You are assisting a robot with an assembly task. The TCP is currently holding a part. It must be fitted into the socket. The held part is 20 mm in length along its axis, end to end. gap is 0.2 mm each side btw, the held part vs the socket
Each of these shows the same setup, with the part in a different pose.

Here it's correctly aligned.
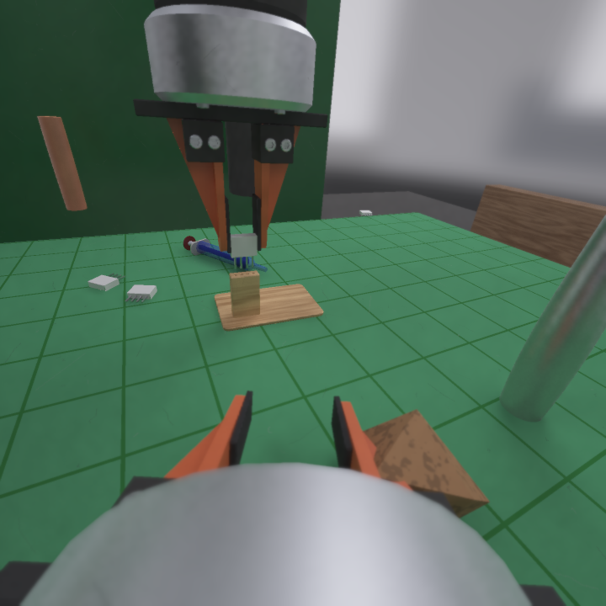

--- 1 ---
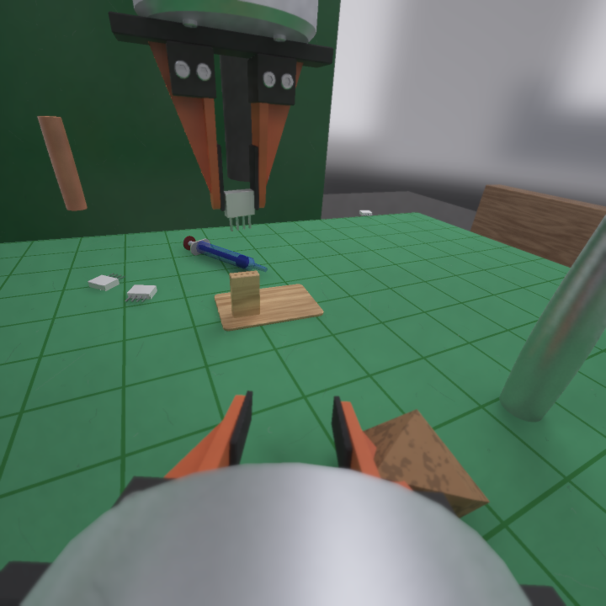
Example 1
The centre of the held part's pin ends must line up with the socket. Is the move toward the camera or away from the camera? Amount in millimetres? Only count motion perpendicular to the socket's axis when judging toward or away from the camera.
Away, 5.2 mm
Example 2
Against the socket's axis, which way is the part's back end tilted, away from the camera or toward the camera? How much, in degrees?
Toward, 3 deg
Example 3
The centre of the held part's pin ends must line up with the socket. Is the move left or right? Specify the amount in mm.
Right, 1.0 mm
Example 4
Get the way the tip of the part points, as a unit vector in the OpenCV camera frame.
[-0.04, 0.83, 0.55]

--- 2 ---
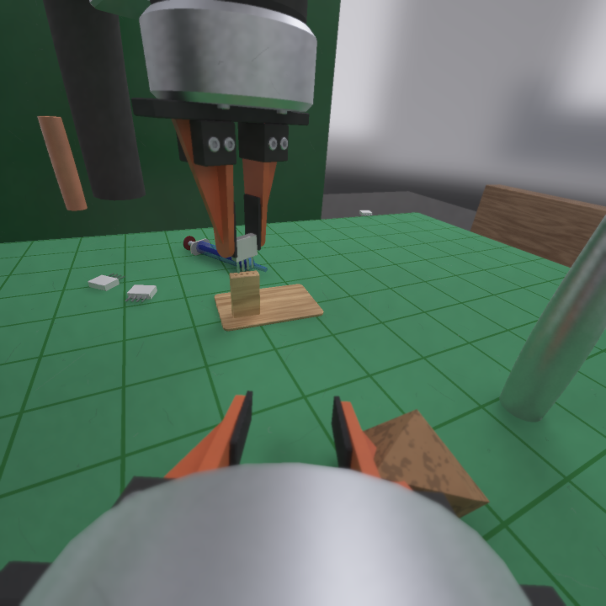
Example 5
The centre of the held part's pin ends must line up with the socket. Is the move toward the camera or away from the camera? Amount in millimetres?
Away, 3.8 mm
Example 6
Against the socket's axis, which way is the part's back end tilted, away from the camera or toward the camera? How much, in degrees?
Toward, 1 deg
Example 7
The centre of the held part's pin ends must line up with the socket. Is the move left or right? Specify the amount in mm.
Left, 1.0 mm
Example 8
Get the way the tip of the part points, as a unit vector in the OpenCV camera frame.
[-0.02, 0.85, 0.52]

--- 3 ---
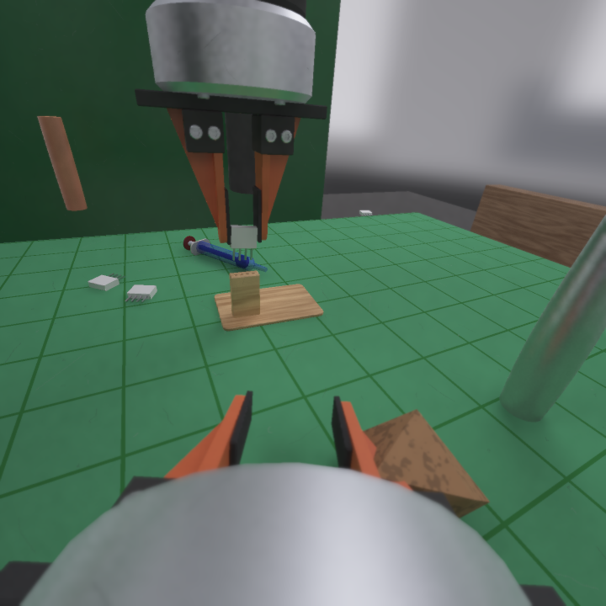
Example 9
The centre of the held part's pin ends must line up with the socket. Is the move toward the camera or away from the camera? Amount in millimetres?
Toward, 3.4 mm
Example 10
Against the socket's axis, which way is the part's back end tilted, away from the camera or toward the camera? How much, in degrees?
Away, 1 deg
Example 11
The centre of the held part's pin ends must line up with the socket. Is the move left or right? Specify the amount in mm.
Right, 0.8 mm
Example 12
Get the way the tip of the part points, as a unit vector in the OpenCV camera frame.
[-0.13, 0.87, 0.47]

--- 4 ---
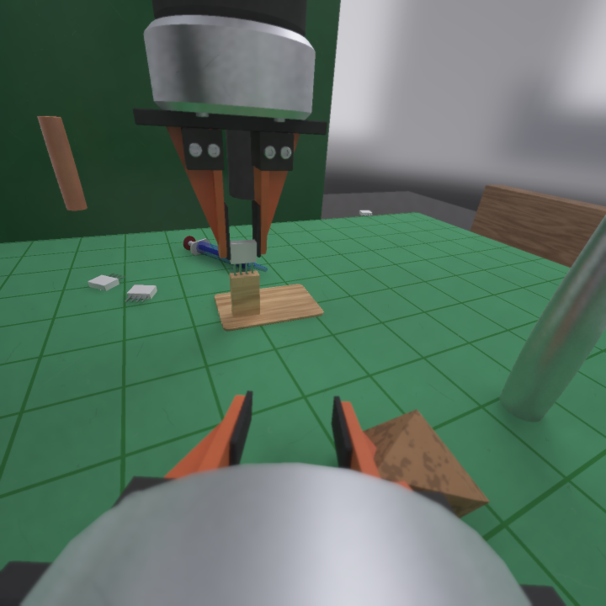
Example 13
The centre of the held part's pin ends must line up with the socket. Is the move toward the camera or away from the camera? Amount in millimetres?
Away, 1.9 mm
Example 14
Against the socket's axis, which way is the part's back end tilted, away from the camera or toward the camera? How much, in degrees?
0 deg
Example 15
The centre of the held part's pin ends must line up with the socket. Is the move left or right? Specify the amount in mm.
Right, 0.5 mm
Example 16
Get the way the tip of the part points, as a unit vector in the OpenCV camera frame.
[-0.07, 0.86, 0.51]
